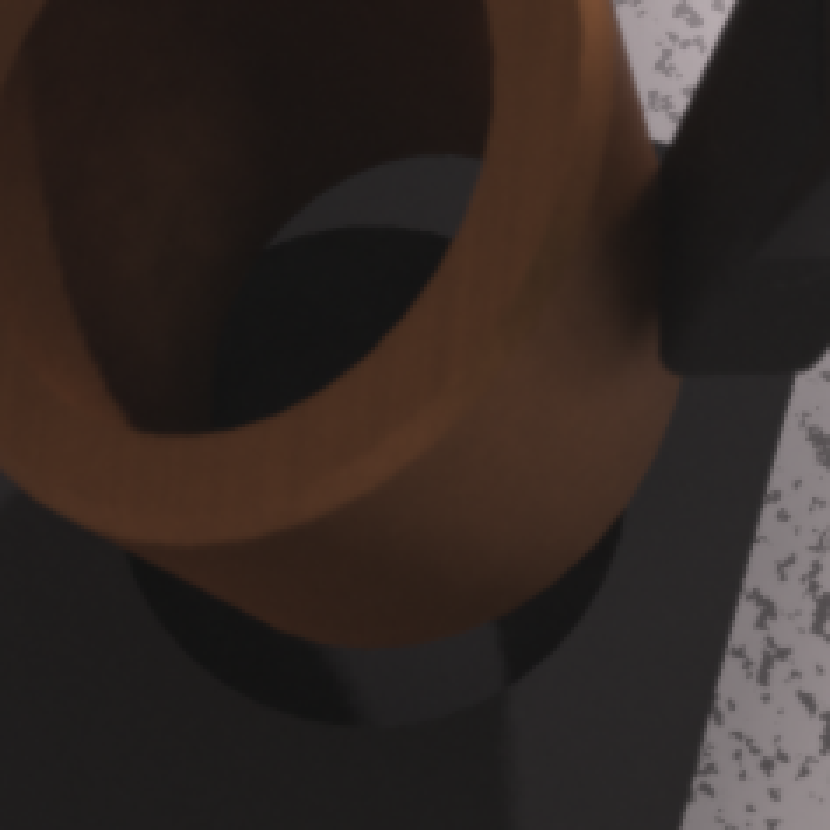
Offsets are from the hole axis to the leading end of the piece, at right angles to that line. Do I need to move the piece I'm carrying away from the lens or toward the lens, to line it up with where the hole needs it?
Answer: I need to move it toward the lens.
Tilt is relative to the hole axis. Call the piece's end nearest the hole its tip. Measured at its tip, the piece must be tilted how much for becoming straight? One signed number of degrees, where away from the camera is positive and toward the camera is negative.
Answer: -8°
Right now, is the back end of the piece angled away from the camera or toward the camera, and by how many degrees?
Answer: Toward the camera, 8 degrees
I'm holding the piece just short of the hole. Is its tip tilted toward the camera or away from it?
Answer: Away from the camera.
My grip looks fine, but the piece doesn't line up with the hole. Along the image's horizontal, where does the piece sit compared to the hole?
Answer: To the right of it.
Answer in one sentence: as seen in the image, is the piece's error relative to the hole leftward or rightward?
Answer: Its error is rightward.
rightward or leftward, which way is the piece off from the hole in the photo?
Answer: rightward
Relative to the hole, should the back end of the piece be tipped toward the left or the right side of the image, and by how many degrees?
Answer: Toward the right side, 22 degrees
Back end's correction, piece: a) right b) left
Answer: a
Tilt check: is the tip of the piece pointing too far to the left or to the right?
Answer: right
